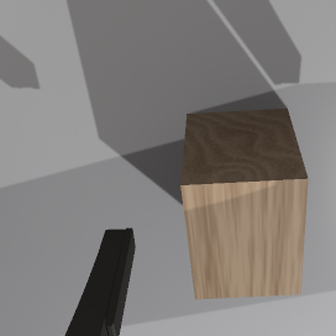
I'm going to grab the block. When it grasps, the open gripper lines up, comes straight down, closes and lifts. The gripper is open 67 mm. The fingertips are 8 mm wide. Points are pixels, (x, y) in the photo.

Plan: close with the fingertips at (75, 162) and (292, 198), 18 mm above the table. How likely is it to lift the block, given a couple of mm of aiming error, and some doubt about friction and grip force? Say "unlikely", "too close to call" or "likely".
too close to call
